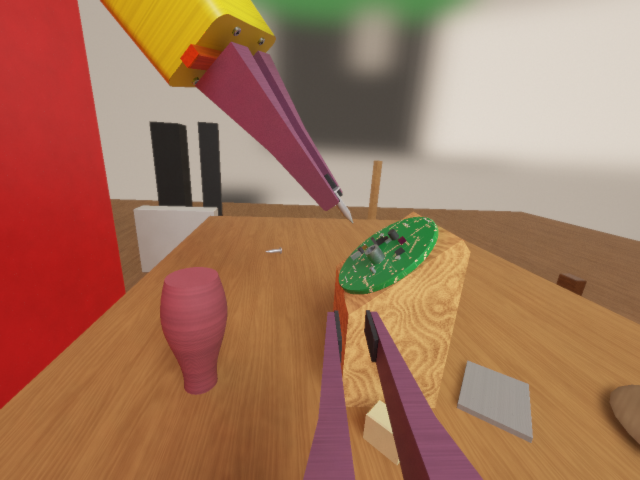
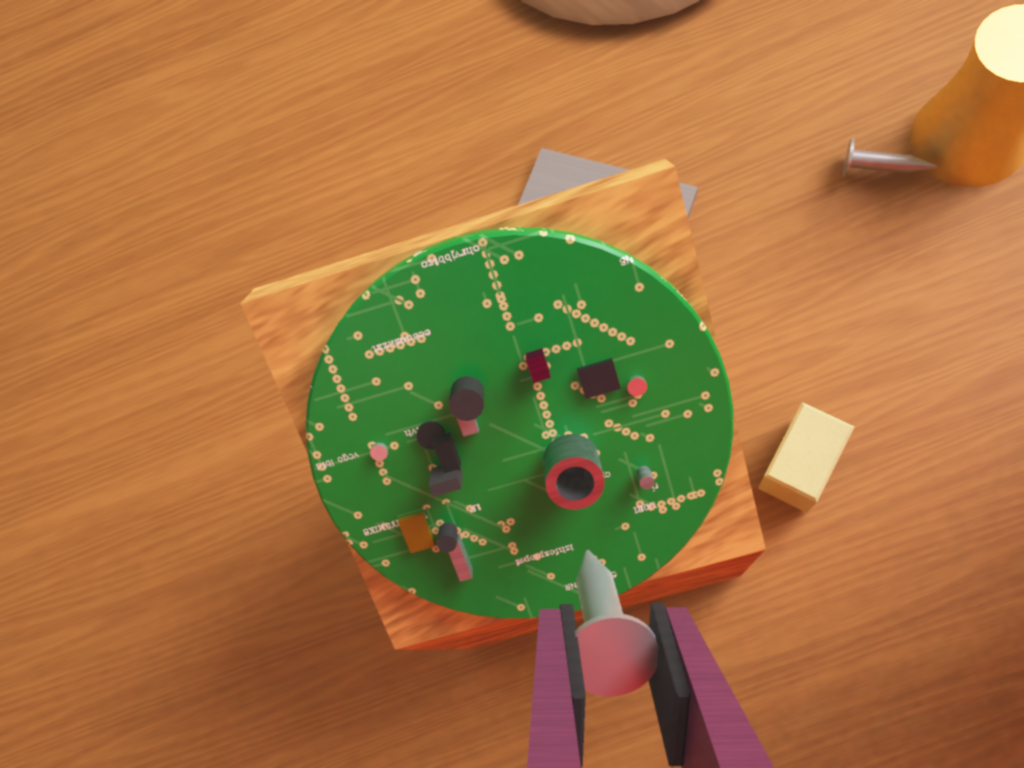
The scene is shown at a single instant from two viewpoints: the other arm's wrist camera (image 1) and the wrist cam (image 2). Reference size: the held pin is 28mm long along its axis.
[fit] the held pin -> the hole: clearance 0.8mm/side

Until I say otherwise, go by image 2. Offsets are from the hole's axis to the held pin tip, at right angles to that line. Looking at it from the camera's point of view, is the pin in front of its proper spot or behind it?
front

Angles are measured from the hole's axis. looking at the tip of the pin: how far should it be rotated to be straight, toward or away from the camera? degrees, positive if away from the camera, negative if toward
-2°

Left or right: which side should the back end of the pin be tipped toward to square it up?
Left

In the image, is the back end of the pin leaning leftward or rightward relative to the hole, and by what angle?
Rightward, 2°
